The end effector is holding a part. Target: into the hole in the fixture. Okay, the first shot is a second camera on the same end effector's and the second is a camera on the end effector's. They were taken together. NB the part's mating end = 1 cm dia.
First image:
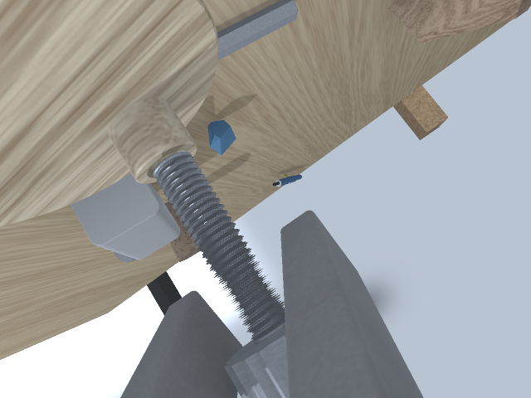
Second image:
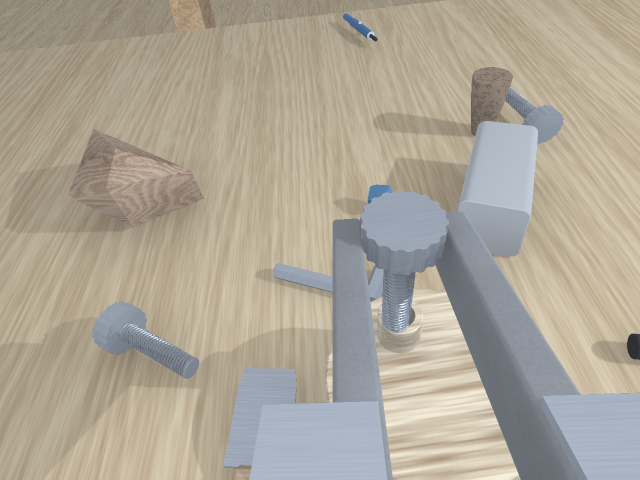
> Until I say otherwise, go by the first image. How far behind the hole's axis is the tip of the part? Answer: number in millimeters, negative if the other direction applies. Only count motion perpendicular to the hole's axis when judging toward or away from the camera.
-5.0

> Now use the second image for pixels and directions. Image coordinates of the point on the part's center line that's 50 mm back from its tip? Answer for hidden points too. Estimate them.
(403, 222)

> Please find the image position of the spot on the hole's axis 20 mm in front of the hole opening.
(402, 280)

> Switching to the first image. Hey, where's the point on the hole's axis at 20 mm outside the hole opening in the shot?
(212, 234)

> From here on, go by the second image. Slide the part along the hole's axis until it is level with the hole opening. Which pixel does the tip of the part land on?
(395, 325)

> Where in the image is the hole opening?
(400, 314)

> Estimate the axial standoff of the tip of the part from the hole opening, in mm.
2.3 mm

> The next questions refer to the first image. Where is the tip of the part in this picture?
(172, 163)

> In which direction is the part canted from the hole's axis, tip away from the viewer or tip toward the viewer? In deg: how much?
away, 1°

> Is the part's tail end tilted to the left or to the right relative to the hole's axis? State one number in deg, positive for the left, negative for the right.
1

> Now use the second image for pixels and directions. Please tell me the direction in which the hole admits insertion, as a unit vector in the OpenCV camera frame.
[0.09, 0.71, 0.70]

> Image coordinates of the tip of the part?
(395, 321)

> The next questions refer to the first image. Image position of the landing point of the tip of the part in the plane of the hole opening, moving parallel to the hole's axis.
(166, 155)

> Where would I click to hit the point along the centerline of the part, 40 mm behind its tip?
(269, 322)

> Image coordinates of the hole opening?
(167, 164)

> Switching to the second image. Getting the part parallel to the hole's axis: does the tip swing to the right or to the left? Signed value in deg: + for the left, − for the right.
-1
